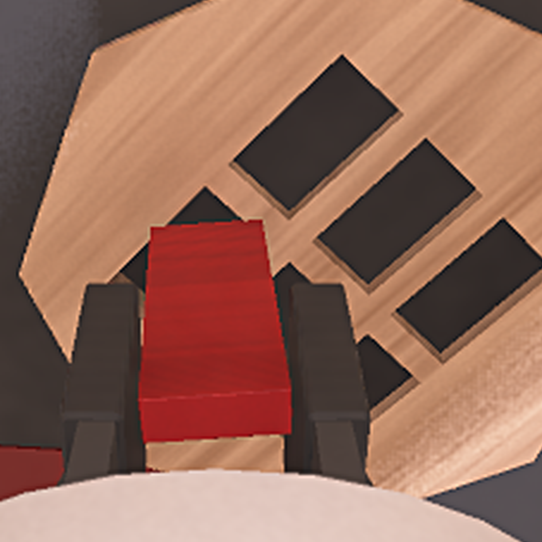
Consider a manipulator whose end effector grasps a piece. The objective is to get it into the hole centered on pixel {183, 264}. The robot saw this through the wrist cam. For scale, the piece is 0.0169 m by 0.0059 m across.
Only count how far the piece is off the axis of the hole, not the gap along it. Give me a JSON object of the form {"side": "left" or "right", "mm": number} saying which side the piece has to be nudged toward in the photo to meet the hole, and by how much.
{"side": "left", "mm": 2.9}
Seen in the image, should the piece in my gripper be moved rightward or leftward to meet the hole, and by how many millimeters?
Leftward, 2.9 mm
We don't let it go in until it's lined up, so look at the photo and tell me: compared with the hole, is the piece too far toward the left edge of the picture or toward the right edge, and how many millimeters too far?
Toward the right edge, 2.9 mm
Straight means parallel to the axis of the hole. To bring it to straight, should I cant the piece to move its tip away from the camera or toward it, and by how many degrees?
Tip toward the camera, 2°
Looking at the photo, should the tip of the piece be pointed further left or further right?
It should be pointed further right.
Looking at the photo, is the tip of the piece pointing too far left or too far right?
It's pointing too far left.
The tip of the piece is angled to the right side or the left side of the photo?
It is angled to the left side.
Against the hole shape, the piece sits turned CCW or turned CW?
CW
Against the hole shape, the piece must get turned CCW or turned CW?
CCW
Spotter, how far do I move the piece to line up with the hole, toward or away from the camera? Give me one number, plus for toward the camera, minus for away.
-5.8 mm
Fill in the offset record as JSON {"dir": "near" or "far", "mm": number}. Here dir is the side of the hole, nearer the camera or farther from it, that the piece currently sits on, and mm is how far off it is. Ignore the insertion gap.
{"dir": "near", "mm": 5.8}
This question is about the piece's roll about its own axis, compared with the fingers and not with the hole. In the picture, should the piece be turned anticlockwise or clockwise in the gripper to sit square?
clockwise
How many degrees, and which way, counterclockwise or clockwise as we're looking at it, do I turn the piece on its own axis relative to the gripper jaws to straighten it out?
4 degrees clockwise
